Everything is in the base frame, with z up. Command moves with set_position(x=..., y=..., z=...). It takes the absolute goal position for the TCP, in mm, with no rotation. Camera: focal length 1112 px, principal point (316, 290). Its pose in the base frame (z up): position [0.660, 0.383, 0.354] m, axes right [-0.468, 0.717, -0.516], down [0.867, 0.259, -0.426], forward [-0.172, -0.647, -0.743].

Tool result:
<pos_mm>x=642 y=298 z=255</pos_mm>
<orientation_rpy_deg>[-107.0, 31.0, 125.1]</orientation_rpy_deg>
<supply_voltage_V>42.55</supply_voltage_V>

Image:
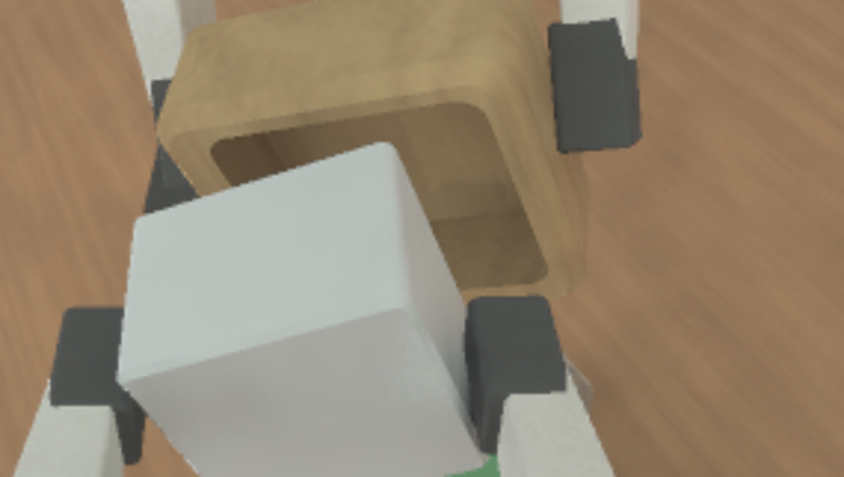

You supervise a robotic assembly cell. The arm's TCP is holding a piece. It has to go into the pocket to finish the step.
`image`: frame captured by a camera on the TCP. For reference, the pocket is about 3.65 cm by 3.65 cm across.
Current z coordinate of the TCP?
255 mm
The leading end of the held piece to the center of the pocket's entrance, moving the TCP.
set_position(x=630, y=299, z=248)
